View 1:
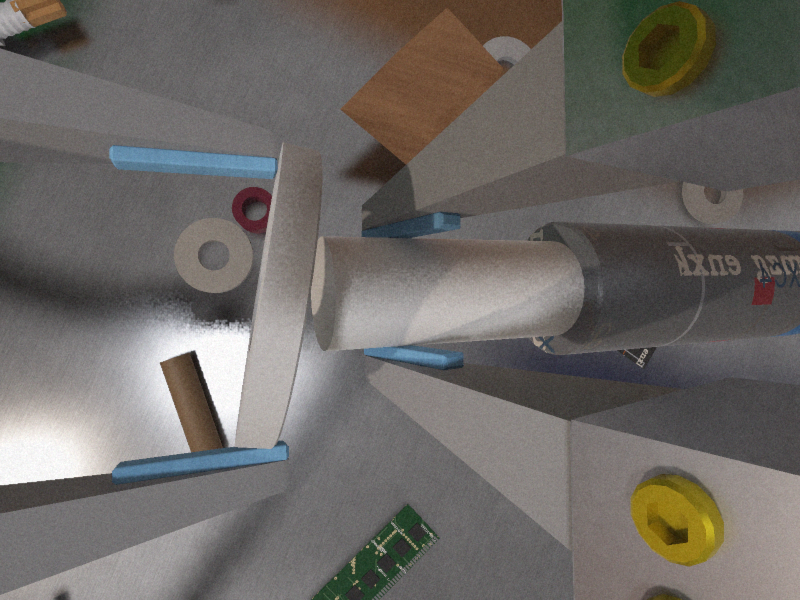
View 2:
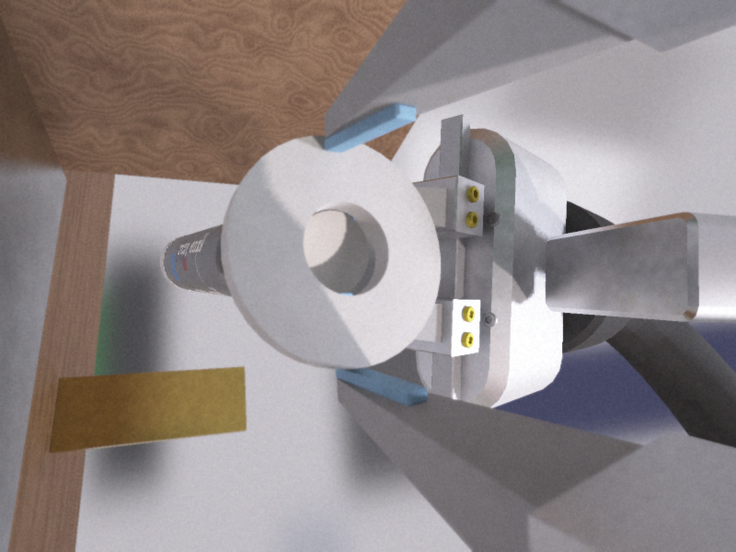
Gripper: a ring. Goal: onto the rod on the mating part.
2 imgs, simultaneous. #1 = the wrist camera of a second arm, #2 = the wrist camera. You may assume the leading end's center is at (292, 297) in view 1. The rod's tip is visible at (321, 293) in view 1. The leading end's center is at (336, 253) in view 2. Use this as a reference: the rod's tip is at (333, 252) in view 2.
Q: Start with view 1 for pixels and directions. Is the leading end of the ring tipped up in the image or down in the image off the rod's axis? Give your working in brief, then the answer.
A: Leading end at (292, 297)
10 mm back along its center line: (228, 288)
If it were straight, that would be at (227, 299)
The difference has a component of 11.1 px up in the image
At about 6.35 px/mm, that's 11.1 / 6.35 = 1.7 mm
Its tail end leans asin(1.7 / 10) = 10° that way, so its leading end points down in the image
Answer: down

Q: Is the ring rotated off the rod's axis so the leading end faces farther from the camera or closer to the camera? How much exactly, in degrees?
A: closer, 4°

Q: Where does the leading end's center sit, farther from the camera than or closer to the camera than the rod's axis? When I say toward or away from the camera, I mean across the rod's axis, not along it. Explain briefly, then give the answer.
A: View 1: leading end at (292, 297), rod at (321, 293)
View 2: leading end at (336, 253), rod at (333, 252)
Let g be the gap along the axis, d the offset away from view 1's camera, and s the offset downward in view 1
s ≈ 0.5 mm
In view 1 it looks 4.8 mm out along the axis: 0.98 g + 0.21 d = 4.8
In view 2 it looks 0.5 mm out along the axis: 0.5 g - 0.86 d - 0.11 s = 0.5
Solving: g = 4.5 mm, d = 2.0 mm
Answer: farther
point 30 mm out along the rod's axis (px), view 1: (111, 298)
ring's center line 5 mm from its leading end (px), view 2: (347, 248)
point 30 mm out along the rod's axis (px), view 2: (424, 246)
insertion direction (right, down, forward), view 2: [-0.56, 0.00, 0.83]
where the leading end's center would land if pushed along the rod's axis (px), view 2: (326, 254)
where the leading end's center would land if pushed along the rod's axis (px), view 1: (319, 296)

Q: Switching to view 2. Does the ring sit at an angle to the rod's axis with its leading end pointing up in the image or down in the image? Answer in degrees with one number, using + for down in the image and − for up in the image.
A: +10

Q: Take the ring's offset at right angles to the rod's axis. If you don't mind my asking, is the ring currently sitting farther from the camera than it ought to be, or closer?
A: closer

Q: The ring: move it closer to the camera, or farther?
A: Farther
